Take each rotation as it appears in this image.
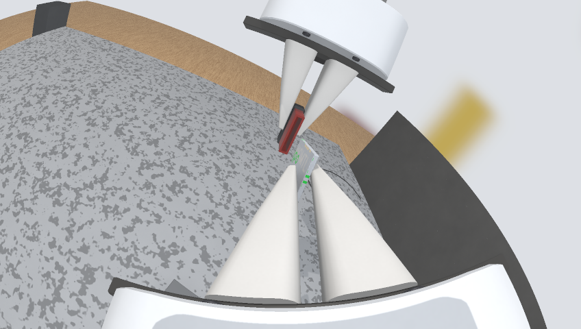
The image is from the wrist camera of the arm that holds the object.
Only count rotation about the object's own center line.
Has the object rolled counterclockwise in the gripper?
no
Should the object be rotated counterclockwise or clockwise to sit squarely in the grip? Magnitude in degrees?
27 degrees counterclockwise
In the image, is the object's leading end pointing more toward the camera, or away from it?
away
